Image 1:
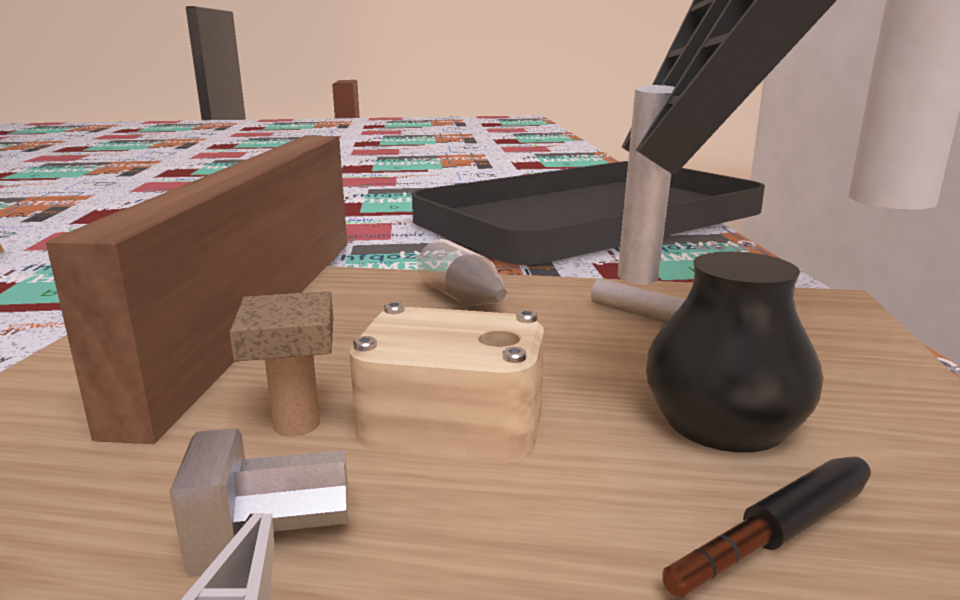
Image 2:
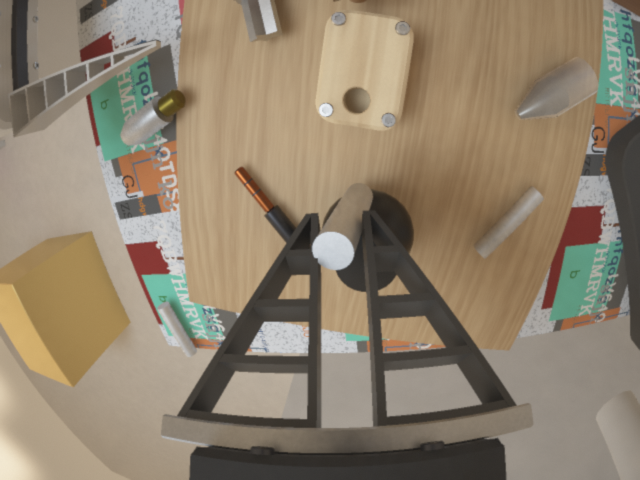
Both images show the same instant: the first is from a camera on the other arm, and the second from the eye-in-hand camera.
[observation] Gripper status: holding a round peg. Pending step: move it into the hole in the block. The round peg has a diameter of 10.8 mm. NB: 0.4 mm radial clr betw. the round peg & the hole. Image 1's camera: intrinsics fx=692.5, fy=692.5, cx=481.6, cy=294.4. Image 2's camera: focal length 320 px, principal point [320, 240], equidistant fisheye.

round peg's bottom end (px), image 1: [637, 275]
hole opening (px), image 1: [499, 337]
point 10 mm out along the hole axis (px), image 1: [499, 304]
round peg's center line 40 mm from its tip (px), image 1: [653, 127]
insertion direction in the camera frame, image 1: [0.00, 0.94, 0.35]
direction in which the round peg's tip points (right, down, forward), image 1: [0.00, 0.90, 0.45]
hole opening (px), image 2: [356, 100]
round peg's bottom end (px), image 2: [359, 196]
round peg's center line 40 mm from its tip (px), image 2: [339, 236]
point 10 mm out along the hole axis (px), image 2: [355, 100]
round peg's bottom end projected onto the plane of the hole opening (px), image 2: [360, 184]
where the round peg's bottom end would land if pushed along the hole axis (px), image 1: [633, 335]
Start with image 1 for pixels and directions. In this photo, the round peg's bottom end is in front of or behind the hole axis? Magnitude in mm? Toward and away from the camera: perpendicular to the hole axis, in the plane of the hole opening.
behind, 5.5 mm
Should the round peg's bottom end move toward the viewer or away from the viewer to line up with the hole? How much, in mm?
toward, 5.5 mm
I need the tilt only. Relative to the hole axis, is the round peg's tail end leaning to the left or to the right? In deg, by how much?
right, 1 deg
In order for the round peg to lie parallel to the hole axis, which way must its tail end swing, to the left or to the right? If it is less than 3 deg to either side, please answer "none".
none
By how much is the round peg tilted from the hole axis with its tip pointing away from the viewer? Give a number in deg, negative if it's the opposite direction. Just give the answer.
6
